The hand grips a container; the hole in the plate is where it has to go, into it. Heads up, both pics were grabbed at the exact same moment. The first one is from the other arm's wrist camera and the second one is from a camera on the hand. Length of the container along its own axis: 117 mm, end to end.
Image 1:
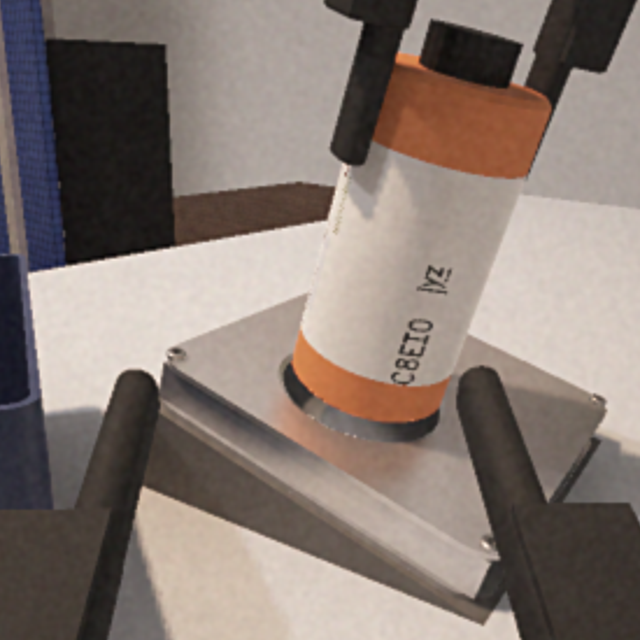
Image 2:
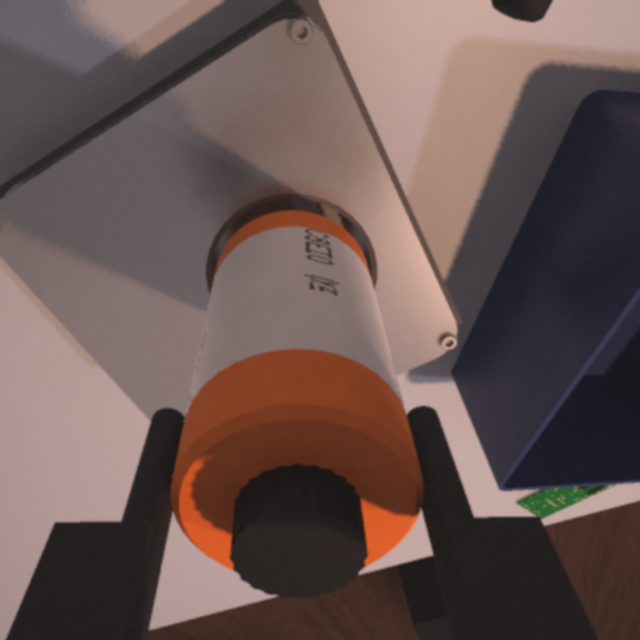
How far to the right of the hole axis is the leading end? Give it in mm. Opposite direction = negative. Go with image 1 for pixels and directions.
+0.1
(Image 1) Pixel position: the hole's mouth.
(362, 389)
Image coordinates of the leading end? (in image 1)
(366, 380)
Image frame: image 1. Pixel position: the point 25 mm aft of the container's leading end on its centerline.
(385, 317)
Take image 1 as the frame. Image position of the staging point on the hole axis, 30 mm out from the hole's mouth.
(386, 315)
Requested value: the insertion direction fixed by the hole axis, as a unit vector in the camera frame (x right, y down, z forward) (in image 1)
[-0.23, 0.86, 0.45]
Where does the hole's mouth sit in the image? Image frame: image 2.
(291, 278)
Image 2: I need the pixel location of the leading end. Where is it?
(292, 282)
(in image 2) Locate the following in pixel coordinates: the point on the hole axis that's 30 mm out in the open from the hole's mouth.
(293, 320)
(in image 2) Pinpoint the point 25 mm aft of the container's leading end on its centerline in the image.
(292, 318)
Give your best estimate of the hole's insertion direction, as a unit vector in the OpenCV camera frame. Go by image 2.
[-0.02, -0.59, 0.81]
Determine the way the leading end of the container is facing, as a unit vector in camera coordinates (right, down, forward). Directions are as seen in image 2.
[-0.02, -0.59, 0.81]
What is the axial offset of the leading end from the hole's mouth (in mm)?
4.2
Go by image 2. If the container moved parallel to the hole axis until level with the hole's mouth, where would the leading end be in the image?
(291, 277)
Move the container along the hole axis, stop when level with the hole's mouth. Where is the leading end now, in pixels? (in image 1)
(363, 390)
